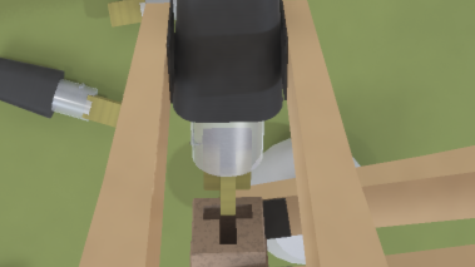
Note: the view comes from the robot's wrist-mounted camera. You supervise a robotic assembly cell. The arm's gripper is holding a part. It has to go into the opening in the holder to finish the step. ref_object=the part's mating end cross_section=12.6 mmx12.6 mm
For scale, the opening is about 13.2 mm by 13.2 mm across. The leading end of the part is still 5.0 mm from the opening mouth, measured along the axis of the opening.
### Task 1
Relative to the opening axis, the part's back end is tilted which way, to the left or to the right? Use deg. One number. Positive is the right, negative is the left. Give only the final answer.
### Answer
+1.1
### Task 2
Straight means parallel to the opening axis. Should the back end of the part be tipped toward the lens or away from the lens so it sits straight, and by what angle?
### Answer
Away from the lens, 5.5°
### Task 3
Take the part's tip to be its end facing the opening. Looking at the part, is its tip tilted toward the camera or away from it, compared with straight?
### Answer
away
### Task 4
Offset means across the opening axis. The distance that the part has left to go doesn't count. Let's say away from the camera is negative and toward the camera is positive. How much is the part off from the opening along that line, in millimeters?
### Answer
-5 mm
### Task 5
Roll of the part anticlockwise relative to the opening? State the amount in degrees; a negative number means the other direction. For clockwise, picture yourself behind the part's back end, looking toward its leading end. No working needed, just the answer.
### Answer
+0.3
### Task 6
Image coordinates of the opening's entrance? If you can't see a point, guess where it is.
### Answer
(227, 224)
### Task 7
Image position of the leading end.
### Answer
(227, 195)
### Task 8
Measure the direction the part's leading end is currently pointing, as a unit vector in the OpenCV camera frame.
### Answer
[-0.01, 0.80, 0.60]
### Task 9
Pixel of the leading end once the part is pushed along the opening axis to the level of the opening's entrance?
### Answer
(227, 209)
